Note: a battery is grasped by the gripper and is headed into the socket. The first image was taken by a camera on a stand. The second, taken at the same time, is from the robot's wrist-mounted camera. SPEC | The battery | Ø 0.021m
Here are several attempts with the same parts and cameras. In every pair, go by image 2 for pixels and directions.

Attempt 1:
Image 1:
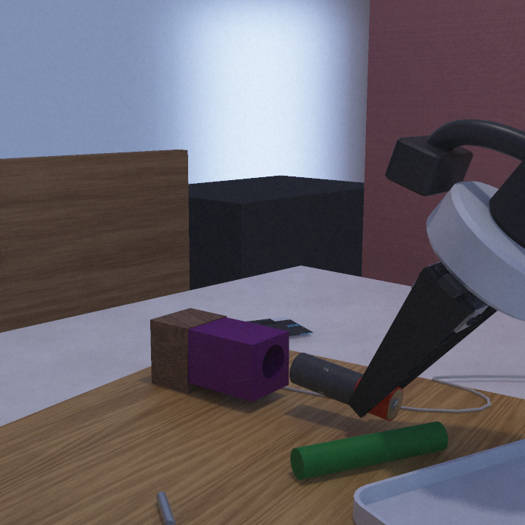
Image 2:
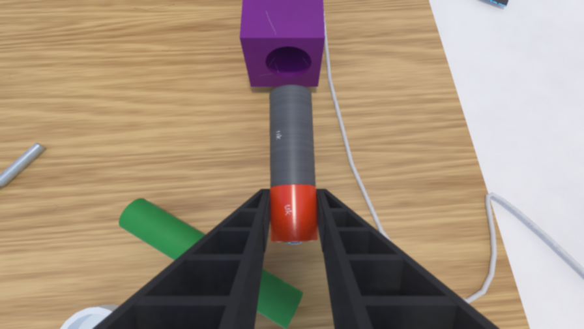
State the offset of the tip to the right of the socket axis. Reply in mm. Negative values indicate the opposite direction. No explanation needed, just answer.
1.1
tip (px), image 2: [290, 94]

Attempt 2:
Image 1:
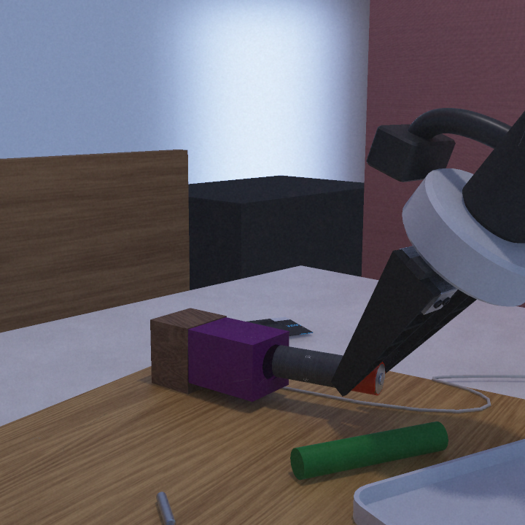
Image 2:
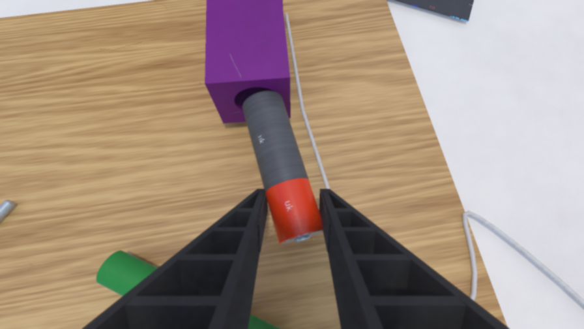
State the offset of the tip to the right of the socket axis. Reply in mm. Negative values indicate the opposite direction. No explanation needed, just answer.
2.4
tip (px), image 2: [262, 103]

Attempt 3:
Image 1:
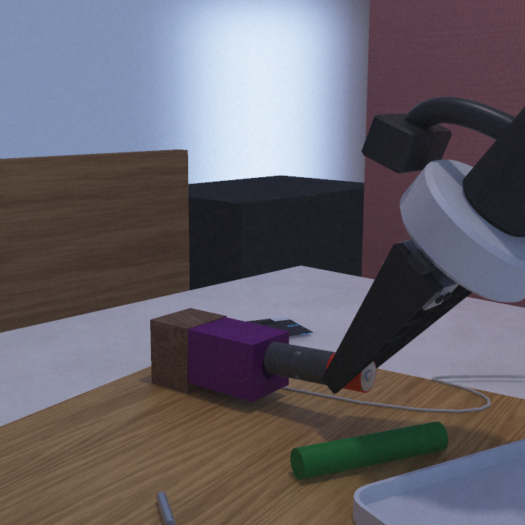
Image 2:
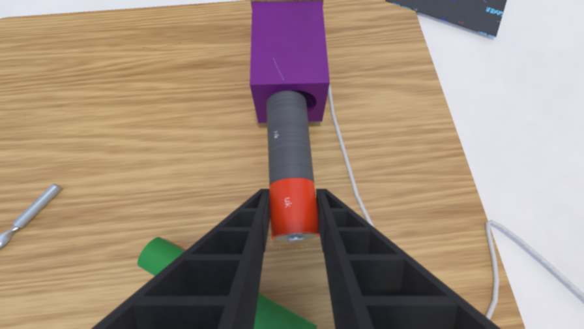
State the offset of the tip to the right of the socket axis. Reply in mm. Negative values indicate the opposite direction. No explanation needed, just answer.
-4.6
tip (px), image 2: [286, 103]

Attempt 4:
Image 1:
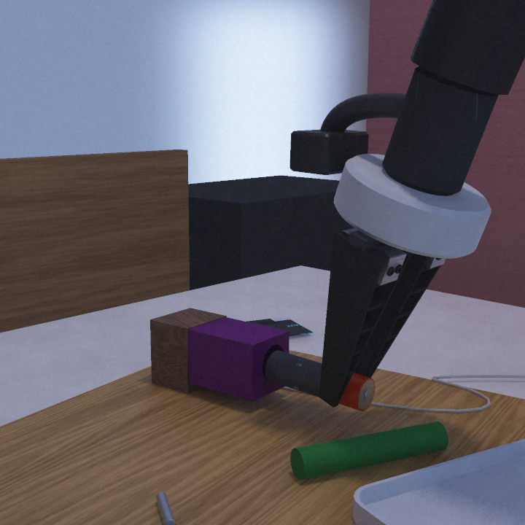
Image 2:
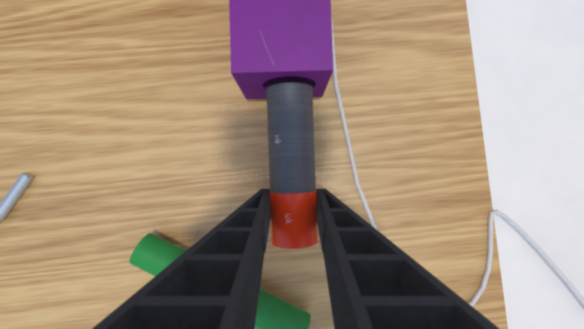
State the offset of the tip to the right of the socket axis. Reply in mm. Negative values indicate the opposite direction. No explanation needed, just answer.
0.0
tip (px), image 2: [289, 88]

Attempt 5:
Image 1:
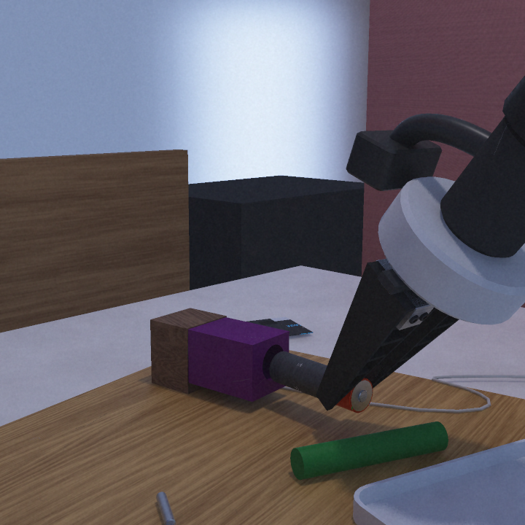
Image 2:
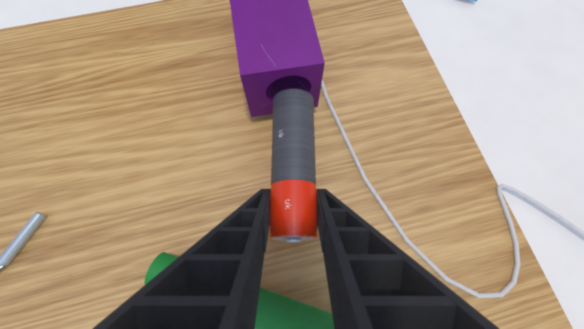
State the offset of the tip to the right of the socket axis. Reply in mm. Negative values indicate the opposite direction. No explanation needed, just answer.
1.3
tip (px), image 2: [293, 100]

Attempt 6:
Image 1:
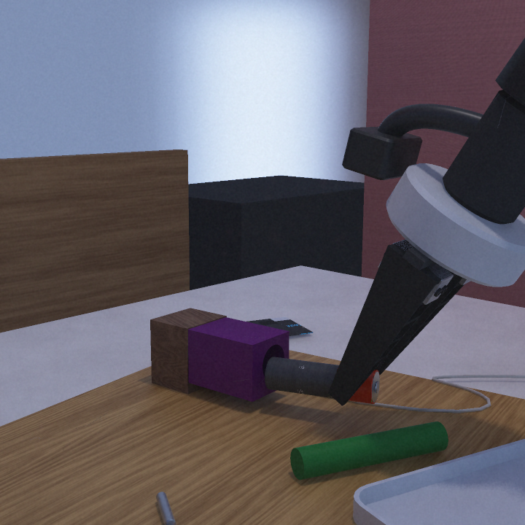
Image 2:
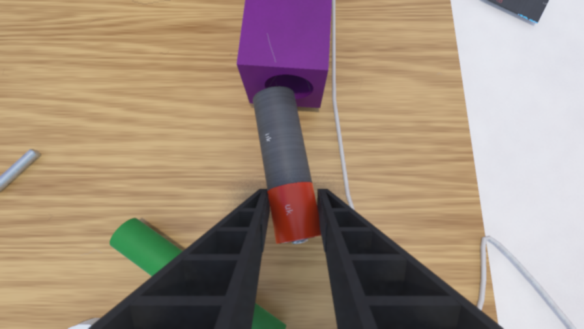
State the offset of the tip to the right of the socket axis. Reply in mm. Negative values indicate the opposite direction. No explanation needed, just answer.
-7.1
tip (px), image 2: [273, 97]
